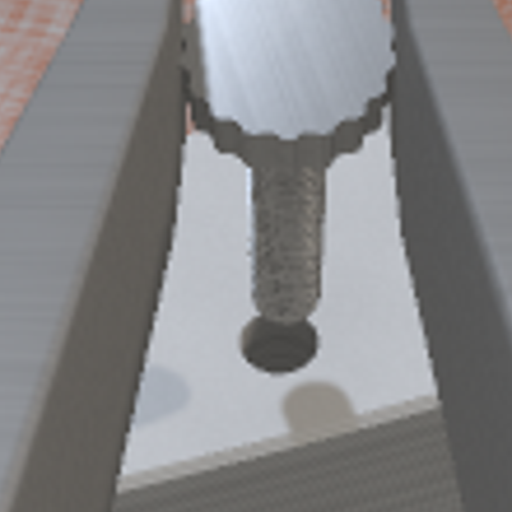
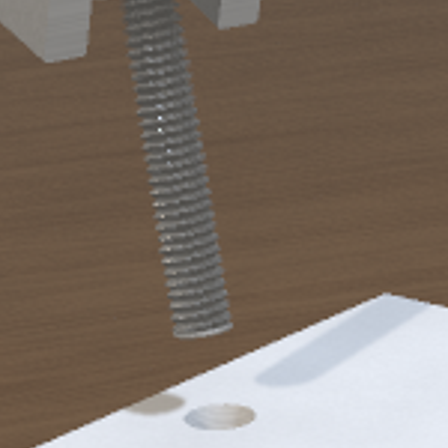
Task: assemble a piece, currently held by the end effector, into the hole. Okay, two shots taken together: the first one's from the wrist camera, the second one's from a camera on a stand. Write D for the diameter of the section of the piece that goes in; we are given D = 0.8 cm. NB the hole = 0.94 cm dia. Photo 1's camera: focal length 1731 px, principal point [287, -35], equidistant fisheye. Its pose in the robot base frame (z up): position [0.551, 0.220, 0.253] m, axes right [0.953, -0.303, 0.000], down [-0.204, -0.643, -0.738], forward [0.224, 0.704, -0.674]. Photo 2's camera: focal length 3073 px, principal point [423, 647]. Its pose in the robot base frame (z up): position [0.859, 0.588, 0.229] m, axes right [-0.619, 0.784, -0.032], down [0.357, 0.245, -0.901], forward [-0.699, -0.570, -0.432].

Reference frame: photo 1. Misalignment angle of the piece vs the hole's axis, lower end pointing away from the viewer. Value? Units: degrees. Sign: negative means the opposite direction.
11

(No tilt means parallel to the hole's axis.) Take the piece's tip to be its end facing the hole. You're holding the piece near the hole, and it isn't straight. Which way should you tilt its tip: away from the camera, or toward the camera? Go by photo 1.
toward

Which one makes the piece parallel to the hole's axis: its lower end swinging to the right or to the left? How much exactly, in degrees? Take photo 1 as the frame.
0°
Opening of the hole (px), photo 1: [279, 341]
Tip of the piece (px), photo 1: [286, 293]
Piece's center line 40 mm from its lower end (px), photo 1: [287, 104]
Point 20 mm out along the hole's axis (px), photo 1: [278, 236]
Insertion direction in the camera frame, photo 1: [0.00, 0.74, 0.67]
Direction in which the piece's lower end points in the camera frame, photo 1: [0.00, 0.60, 0.80]
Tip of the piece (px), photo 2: [203, 332]
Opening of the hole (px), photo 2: [220, 416]
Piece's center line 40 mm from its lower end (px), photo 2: [151, 18]
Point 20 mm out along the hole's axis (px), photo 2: [210, 269]
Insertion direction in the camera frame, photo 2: [0.03, 0.90, 0.43]
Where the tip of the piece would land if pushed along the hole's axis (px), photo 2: [209, 415]
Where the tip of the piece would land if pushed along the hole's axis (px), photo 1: [286, 351]

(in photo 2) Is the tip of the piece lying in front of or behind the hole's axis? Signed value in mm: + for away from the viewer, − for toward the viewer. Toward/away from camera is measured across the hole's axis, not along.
0.8
